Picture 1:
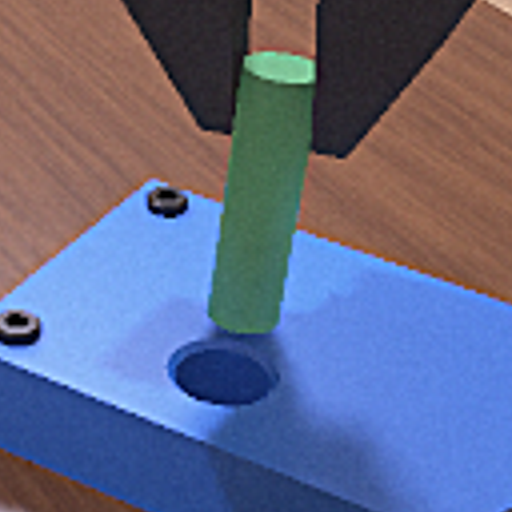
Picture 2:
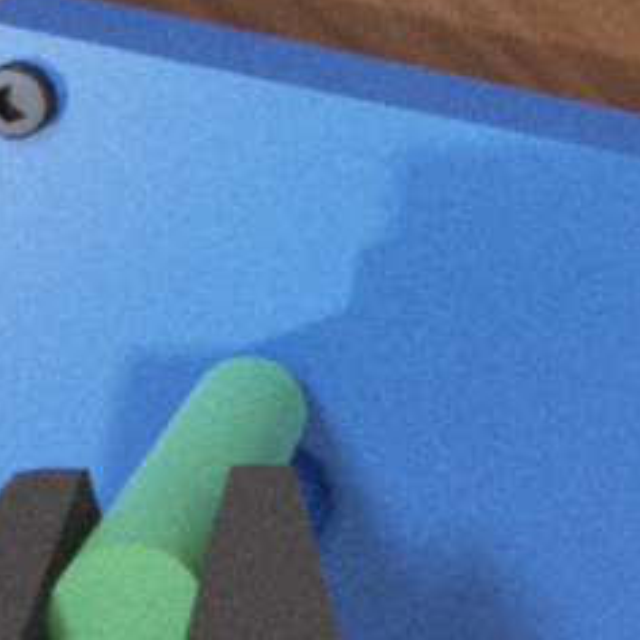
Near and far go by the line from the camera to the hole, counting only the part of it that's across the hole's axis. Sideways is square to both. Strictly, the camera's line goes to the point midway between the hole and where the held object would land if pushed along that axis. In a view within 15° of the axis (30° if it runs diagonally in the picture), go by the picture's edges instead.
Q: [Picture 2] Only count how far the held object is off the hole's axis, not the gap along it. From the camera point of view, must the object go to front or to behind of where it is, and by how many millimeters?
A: To behind, 8.5 mm
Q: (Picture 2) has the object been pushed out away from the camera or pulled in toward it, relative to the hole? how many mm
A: pulled in toward the camera, 8.5 mm
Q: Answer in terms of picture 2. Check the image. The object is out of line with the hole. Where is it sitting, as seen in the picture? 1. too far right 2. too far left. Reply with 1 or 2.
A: 2
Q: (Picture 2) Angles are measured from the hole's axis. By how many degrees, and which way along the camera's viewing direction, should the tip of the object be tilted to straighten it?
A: 4° toward the camera
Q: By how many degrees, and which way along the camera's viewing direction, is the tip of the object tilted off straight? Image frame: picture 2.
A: 4° away from the camera
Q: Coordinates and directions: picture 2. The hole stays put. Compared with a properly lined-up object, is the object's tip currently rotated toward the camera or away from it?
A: The tip is rotated 4° away from the camera.
